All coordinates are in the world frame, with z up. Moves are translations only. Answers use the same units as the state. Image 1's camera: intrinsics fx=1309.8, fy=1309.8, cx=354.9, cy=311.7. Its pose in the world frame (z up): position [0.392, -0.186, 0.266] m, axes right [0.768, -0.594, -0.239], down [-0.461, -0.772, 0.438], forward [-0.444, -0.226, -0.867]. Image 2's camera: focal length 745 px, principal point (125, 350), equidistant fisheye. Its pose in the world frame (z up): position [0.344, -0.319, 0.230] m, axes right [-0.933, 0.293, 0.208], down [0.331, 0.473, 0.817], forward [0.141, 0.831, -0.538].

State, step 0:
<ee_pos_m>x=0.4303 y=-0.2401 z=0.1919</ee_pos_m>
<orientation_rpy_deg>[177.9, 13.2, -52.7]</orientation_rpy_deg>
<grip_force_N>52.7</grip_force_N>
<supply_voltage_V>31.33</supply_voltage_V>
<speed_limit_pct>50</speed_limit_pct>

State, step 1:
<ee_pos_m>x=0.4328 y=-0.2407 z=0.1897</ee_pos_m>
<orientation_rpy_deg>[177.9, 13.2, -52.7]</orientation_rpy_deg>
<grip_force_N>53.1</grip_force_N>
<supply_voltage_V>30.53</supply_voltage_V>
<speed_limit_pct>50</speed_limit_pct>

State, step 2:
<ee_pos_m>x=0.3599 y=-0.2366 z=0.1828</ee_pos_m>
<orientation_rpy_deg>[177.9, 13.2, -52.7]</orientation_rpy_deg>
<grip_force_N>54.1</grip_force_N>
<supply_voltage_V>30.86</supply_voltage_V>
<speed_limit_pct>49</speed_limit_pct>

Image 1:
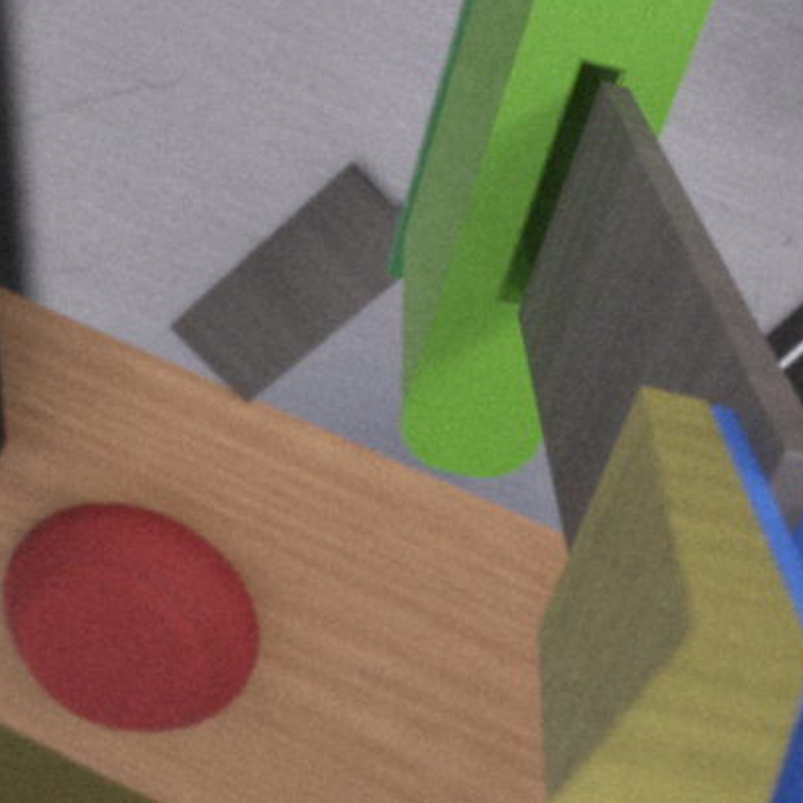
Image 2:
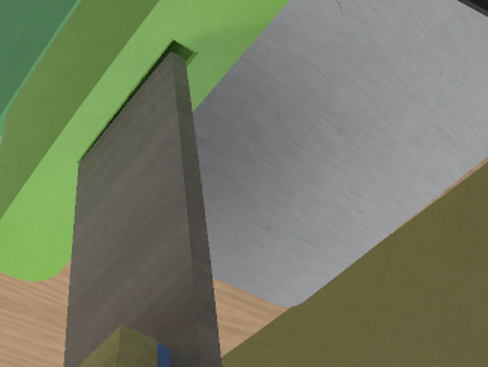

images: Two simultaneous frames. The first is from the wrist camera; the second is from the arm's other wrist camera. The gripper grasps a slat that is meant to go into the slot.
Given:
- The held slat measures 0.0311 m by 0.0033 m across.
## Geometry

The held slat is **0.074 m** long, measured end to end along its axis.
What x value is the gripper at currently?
0.3599
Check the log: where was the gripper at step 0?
x=0.4303 y=-0.2401 z=0.1919
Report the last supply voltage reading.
30.86 V
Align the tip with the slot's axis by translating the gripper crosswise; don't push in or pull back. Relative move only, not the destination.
x=-0.0009 y=0.0010 z=0.0003
